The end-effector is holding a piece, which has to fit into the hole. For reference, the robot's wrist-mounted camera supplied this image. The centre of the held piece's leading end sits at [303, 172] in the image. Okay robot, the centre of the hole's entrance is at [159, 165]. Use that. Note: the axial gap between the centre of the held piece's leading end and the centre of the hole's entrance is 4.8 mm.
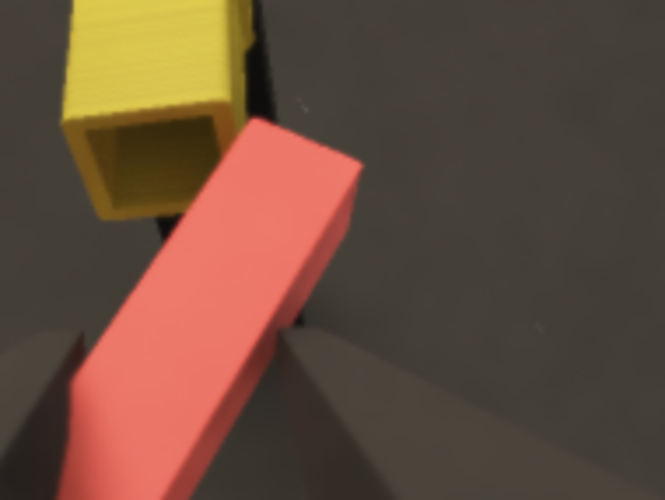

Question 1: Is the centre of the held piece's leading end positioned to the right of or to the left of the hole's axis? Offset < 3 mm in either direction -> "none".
right
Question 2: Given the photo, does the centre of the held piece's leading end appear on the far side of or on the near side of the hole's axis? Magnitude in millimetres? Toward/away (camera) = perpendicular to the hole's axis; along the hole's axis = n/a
2.6 mm to the near side
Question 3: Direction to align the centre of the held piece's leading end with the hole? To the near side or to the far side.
far side
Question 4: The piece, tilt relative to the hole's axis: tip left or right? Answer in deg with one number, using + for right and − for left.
30
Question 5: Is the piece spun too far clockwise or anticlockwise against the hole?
clockwise
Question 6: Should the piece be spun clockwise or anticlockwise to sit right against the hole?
anticlockwise
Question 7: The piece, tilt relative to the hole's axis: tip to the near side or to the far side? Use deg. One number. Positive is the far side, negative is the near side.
-4
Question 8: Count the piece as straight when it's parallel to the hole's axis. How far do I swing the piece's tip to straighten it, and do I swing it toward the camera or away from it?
4°, away from the camera
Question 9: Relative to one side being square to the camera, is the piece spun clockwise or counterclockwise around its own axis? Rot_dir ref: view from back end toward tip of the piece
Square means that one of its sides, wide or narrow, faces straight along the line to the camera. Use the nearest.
counterclockwise
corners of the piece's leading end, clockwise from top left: [259, 119], [358, 161], [345, 221], [255, 181]
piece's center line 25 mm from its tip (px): [225, 296]
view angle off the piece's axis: 57 deg
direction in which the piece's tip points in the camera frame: [0.52, -0.76, 0.39]
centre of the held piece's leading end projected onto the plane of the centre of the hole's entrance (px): [301, 148]
